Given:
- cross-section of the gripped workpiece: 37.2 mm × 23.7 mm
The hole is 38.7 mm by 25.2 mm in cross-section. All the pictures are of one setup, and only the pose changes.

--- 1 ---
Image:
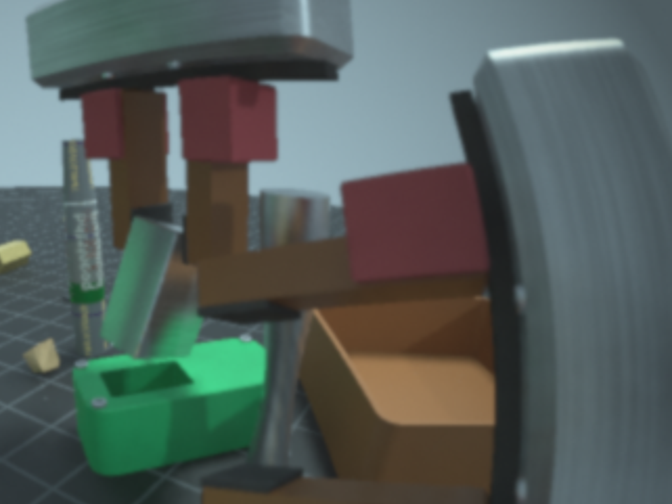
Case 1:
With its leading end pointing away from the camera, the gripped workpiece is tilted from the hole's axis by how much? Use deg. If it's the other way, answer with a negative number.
-6

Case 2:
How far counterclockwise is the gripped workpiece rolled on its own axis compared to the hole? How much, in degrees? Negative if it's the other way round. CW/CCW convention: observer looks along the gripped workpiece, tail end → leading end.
27

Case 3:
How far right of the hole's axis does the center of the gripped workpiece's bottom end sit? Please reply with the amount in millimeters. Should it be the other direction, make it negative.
0

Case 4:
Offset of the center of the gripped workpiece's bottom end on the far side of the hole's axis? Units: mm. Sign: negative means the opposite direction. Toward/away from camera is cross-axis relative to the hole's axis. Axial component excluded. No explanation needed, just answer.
0

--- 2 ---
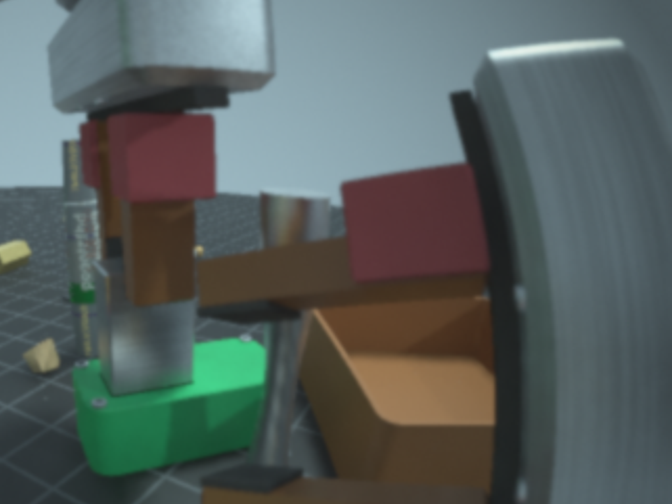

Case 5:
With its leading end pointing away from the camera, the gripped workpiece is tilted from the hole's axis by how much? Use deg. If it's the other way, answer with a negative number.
0

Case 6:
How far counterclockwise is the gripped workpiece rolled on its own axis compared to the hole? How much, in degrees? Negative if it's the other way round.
0

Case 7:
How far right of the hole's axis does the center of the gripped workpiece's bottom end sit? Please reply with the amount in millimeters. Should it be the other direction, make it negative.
0

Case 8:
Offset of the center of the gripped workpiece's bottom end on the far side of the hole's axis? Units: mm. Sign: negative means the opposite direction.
0

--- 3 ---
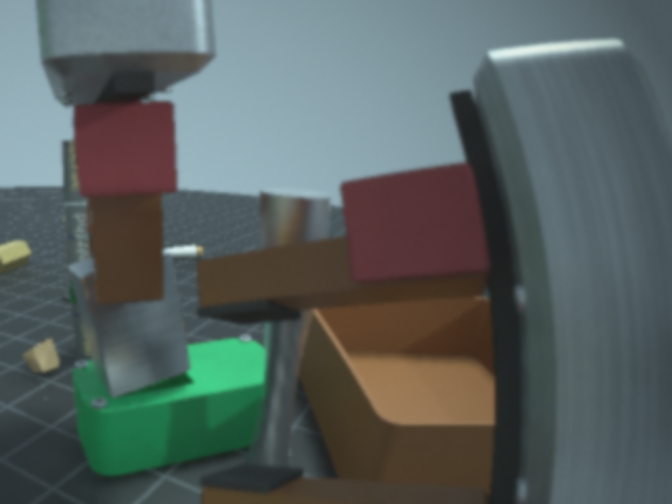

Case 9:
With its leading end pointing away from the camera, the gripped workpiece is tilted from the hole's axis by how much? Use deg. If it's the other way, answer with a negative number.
0

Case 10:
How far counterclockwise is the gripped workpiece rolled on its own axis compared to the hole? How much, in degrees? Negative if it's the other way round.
3

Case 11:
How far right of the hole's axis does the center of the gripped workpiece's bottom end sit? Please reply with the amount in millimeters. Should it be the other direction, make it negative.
-1

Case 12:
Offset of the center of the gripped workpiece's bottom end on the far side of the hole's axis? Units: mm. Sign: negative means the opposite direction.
-4
